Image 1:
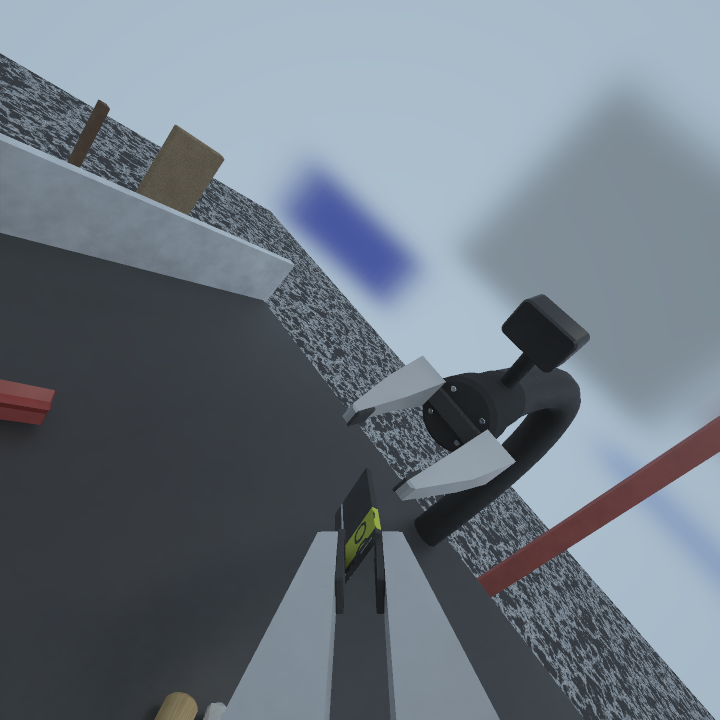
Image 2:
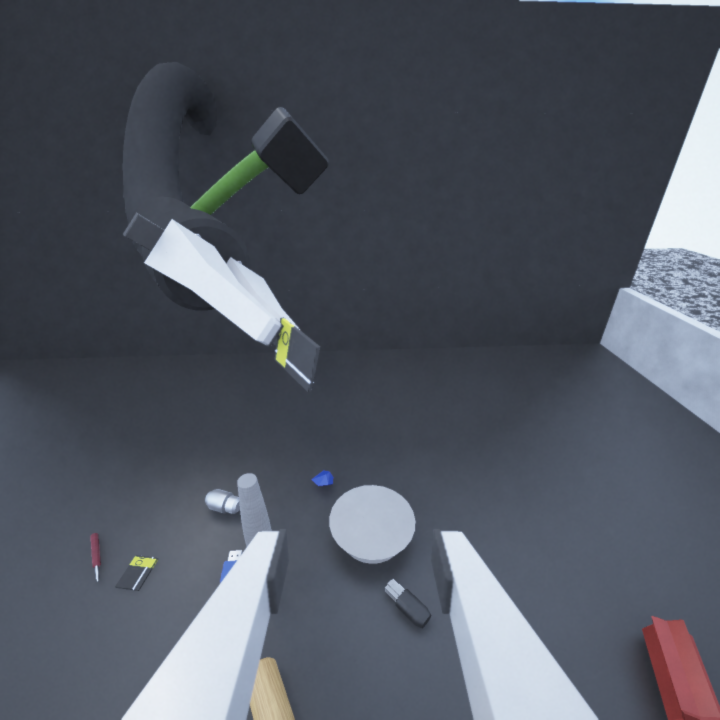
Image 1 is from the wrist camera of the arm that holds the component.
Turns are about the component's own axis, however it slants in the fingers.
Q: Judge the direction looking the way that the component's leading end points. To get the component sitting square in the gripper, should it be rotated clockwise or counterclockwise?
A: Counterclockwise

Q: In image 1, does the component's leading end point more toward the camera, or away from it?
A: Away
